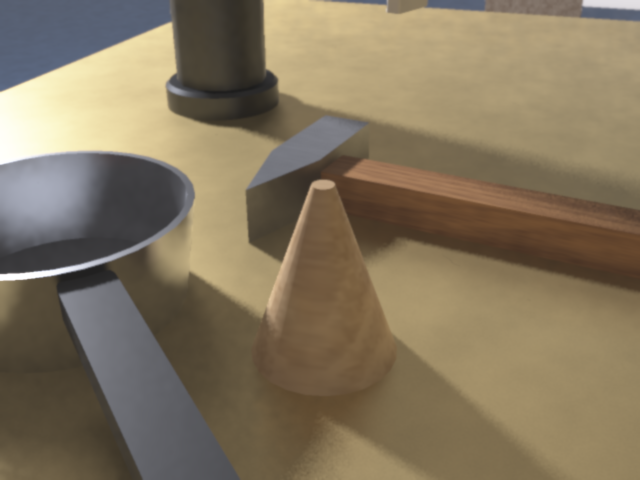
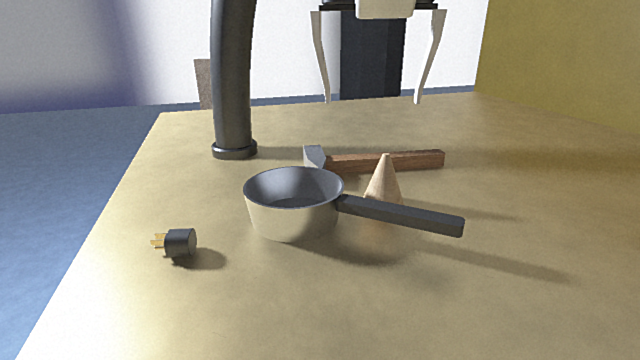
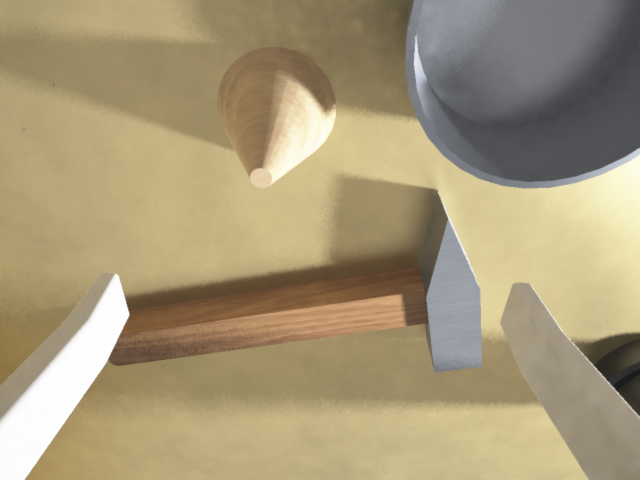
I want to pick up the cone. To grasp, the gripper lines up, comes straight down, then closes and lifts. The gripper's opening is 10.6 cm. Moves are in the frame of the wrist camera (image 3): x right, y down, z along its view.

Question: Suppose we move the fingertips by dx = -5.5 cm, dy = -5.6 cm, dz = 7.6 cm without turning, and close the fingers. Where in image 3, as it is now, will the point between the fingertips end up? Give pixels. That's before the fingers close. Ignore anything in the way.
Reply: [190, 149]

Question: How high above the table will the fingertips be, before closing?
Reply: 5.0 cm

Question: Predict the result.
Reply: It's held firmly, and lifts cleanly.
